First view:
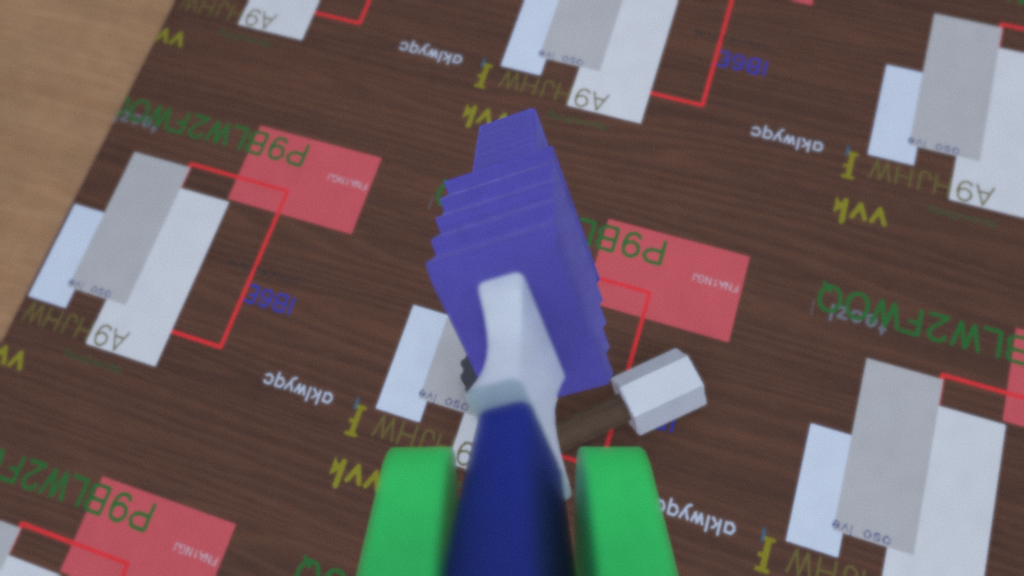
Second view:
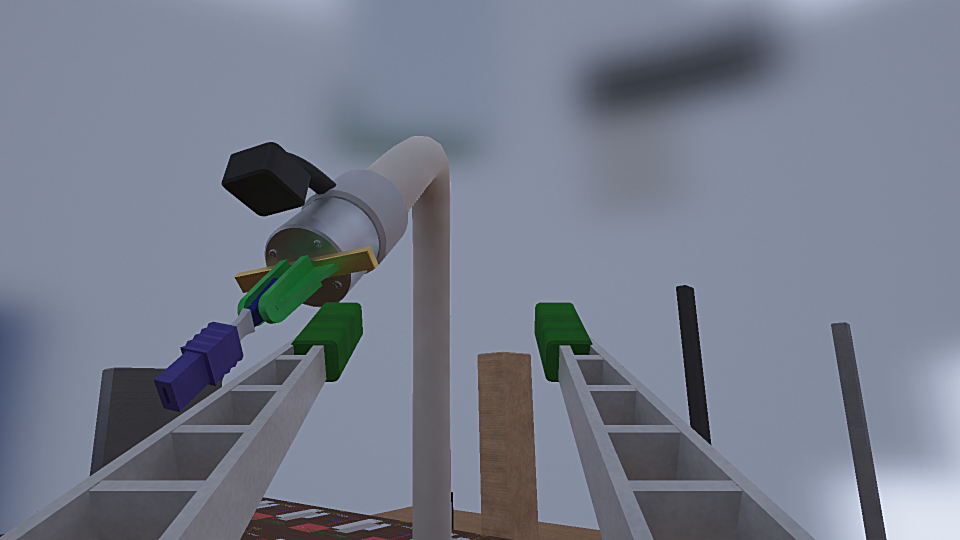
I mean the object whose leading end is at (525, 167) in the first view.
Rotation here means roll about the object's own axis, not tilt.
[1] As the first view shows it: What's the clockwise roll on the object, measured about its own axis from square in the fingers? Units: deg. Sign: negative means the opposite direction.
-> -19
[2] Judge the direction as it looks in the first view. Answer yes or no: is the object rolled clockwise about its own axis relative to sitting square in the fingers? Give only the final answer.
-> No
